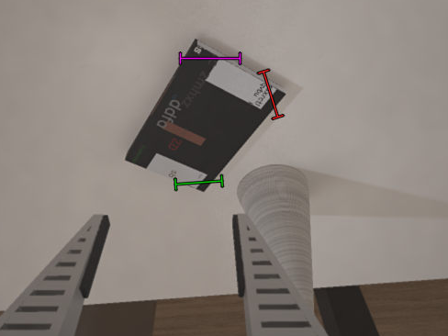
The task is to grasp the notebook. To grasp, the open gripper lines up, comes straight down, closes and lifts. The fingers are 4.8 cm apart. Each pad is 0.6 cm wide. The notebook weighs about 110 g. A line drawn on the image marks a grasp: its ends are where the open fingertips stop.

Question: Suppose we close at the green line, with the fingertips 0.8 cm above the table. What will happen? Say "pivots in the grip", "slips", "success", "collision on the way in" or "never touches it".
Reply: slips
